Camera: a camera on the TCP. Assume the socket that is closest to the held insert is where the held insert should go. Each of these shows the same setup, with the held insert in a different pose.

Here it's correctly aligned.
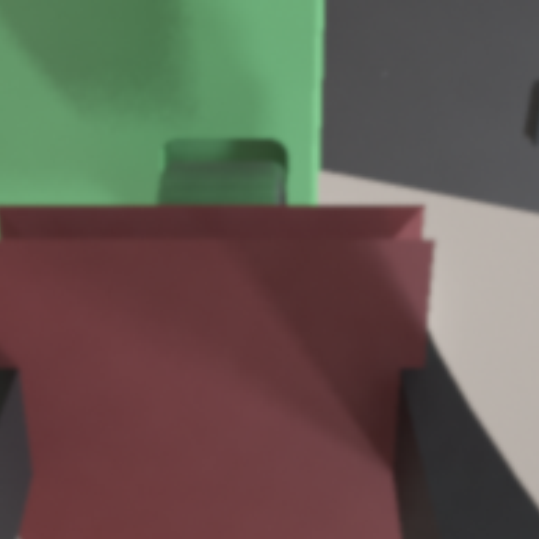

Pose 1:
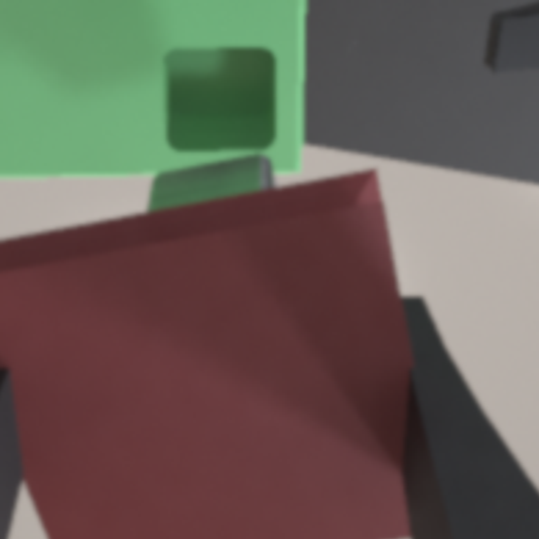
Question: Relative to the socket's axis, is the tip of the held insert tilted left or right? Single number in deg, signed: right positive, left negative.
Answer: +2

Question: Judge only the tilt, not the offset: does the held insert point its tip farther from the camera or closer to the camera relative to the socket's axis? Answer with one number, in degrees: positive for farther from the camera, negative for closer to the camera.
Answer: 0

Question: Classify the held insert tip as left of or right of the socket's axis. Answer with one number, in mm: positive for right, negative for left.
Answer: +0.2

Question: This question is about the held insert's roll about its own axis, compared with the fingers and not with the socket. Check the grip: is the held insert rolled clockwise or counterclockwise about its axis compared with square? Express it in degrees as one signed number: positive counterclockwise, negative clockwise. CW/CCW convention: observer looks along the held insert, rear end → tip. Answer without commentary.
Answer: +12
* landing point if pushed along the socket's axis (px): [221, 127]

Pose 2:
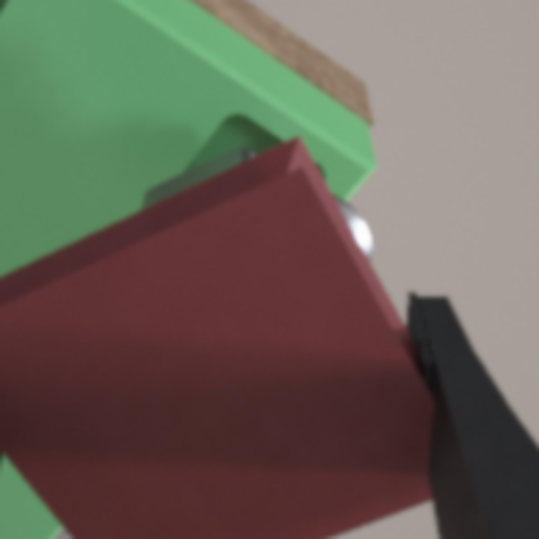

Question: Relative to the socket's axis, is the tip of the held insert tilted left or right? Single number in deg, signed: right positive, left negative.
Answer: 0

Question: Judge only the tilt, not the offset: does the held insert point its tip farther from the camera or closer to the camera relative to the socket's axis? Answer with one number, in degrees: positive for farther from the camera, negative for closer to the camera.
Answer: 0

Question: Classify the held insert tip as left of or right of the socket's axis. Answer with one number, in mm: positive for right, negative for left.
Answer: -4.8

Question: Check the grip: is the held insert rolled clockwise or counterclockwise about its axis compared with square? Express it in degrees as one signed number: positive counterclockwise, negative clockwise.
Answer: +28
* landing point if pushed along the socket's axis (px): [224, 179]

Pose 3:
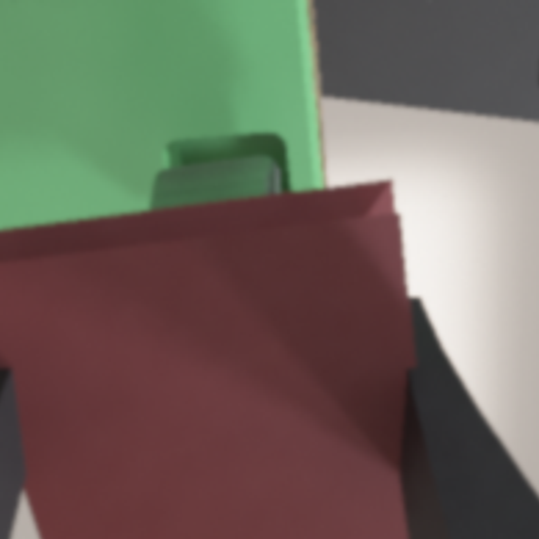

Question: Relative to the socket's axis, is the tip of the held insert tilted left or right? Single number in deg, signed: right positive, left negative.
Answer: -1

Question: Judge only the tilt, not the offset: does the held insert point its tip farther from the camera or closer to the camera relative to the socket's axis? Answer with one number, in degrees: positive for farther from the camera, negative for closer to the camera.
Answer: +4

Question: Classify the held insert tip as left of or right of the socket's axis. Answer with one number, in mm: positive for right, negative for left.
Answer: -0.9

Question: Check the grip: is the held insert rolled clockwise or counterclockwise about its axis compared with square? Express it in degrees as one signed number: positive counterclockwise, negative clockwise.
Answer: +8
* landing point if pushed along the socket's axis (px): [226, 176]

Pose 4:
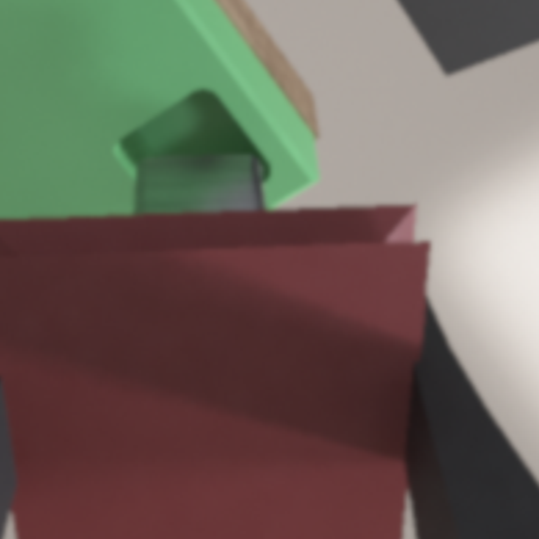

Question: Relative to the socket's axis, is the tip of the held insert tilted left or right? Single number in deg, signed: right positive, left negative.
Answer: -3

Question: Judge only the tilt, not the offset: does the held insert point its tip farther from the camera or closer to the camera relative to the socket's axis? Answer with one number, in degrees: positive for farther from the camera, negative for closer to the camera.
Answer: -1

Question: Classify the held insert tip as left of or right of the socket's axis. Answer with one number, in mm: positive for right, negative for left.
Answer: +1.8

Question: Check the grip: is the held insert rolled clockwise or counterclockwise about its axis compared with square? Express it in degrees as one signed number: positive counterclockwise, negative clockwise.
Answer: 0
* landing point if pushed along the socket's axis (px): [201, 168]

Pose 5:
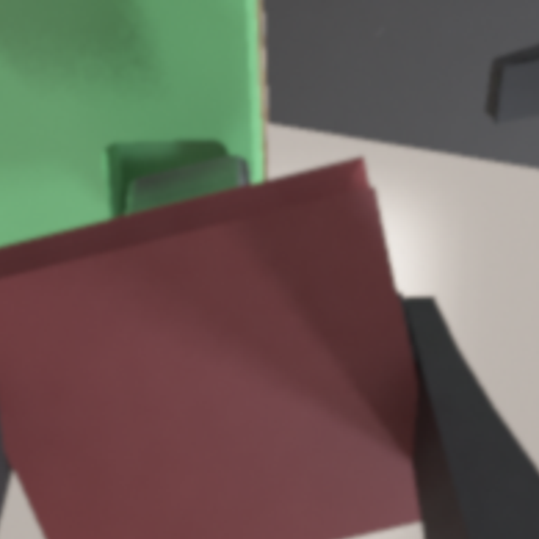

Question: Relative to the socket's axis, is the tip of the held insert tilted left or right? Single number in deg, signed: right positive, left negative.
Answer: -4

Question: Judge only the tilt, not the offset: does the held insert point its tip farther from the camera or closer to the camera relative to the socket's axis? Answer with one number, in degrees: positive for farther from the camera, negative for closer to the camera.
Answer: +4

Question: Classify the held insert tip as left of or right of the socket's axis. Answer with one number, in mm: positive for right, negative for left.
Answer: +6.5

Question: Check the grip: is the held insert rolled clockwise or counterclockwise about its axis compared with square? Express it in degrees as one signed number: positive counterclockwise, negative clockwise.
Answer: +14
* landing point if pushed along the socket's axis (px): [202, 194]

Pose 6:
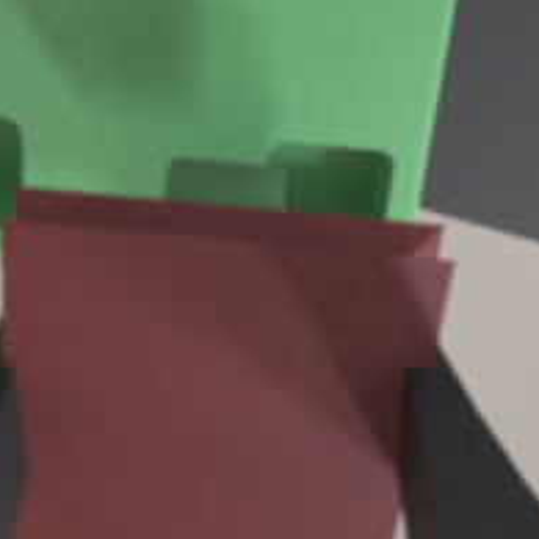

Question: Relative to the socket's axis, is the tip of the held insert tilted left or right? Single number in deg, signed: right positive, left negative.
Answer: -1

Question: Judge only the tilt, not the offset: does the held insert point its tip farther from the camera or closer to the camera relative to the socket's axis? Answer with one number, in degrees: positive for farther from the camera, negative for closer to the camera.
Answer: 0

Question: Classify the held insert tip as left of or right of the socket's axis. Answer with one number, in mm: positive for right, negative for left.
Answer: -19.4

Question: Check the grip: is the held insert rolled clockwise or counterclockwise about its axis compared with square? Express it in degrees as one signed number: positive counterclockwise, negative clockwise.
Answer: -6
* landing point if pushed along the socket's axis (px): [225, 195]

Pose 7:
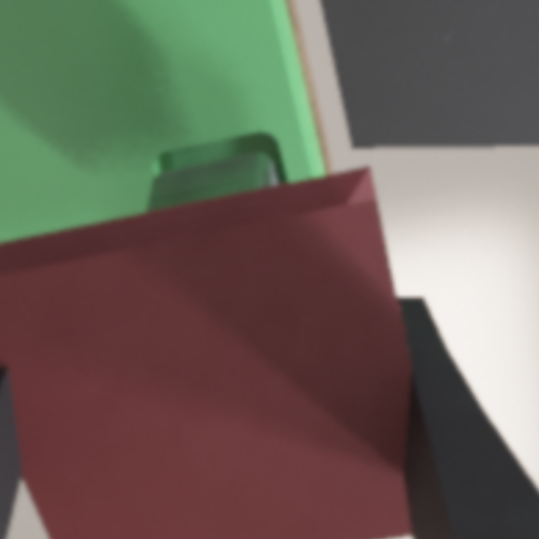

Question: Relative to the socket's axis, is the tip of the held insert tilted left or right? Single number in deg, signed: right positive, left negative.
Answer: 0

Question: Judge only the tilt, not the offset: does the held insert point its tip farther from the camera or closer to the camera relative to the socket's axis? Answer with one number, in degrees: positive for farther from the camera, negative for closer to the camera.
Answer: 0

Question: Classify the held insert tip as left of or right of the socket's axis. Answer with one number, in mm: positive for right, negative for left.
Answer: -0.6

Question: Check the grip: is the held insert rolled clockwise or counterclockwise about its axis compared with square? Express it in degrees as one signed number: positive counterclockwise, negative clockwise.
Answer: +13
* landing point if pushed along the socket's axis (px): [224, 198]
